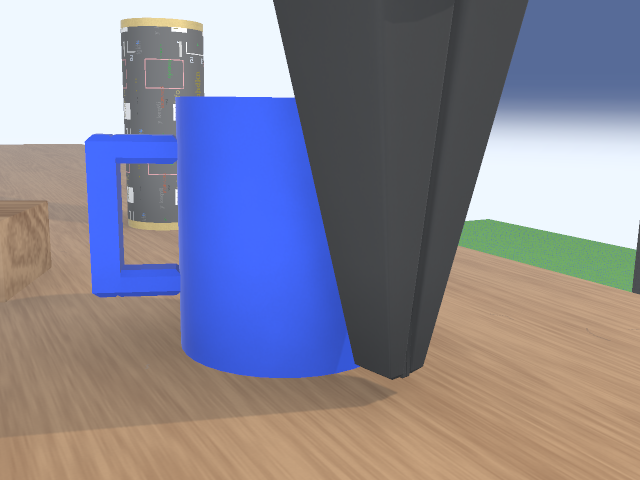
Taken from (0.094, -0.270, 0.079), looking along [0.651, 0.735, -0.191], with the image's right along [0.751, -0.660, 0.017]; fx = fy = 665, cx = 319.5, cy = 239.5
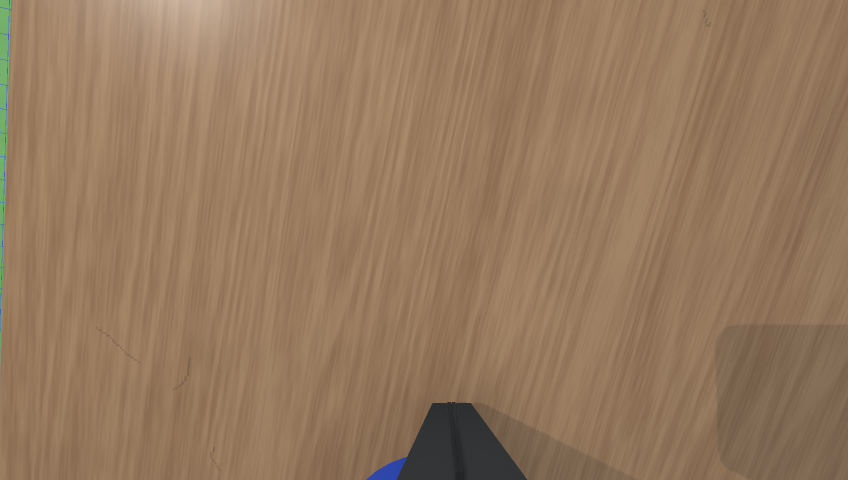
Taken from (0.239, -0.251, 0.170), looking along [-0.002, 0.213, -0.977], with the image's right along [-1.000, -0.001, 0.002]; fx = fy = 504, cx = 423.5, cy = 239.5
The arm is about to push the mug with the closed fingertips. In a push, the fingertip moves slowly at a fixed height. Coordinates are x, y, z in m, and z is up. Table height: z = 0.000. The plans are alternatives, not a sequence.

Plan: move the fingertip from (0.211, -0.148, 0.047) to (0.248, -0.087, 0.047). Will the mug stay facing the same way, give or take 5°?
No.

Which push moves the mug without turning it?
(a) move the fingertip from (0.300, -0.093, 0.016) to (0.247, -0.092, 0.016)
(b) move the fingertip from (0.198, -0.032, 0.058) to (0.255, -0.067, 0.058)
(a)

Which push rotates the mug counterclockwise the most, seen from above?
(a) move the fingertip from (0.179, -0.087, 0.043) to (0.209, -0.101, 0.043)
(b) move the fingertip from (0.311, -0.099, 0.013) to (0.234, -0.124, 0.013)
(a)
